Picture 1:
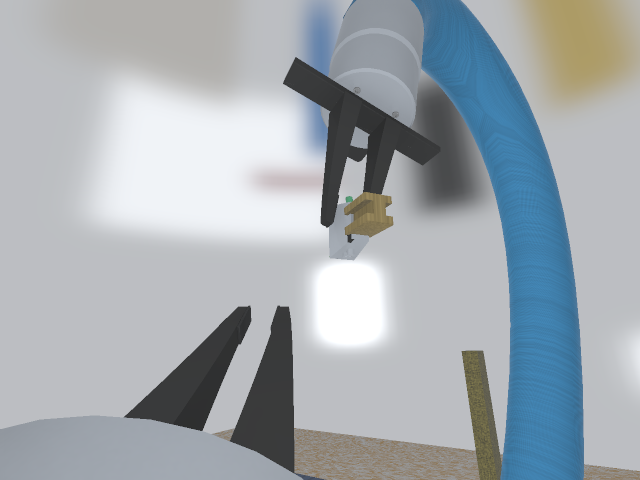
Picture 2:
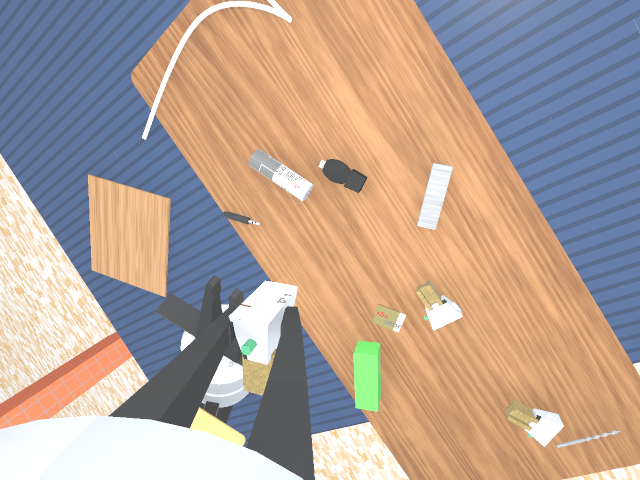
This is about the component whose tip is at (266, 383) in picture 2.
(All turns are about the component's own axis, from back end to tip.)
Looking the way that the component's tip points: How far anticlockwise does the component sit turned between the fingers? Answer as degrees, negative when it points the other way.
-16
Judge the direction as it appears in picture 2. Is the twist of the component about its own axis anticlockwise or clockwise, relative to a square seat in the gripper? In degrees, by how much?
16 degrees clockwise
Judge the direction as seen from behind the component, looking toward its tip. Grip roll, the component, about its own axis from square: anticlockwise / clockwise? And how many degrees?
16 degrees clockwise
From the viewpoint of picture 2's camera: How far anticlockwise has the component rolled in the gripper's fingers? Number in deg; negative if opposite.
-16
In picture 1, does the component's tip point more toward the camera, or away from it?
Toward
